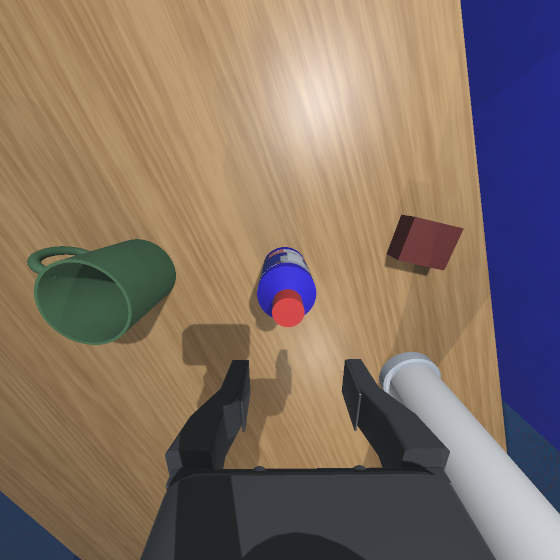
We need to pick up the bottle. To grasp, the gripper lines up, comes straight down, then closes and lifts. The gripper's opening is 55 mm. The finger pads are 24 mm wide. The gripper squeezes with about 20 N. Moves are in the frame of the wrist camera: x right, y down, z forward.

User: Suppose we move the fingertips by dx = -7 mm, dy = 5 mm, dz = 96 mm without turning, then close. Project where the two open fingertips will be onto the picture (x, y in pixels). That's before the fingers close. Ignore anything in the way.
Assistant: (254, 342) and (310, 342)

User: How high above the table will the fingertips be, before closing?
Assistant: 117 mm

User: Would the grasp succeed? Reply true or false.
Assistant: false
